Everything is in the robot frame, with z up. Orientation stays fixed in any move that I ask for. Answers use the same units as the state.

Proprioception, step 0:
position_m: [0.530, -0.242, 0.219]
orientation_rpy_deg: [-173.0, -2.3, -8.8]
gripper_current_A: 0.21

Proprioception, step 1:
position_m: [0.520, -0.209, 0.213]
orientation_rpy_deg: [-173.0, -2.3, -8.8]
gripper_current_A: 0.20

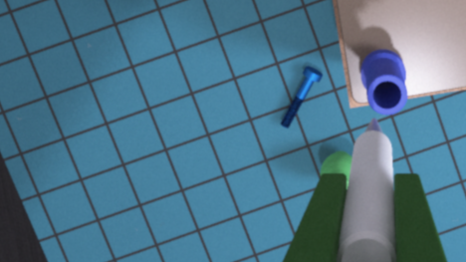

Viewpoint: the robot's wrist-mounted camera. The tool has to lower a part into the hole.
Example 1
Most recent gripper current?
0.20 A
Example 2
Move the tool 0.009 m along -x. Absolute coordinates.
[0.511, -0.209, 0.213]
